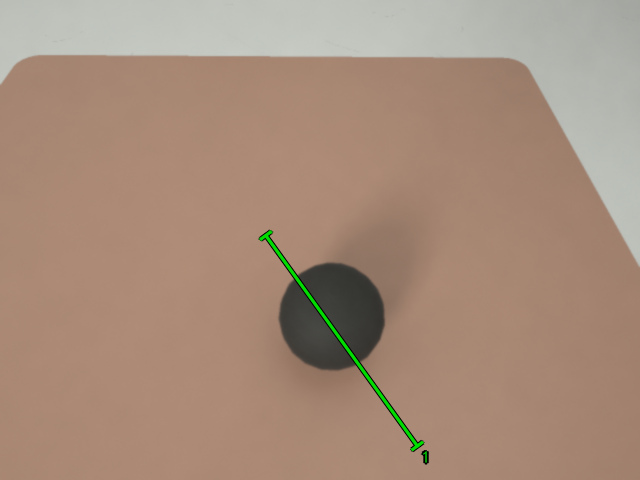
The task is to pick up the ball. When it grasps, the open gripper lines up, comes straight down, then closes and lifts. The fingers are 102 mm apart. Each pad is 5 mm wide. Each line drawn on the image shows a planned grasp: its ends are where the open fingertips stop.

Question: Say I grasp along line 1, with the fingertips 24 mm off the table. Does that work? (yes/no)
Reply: yes
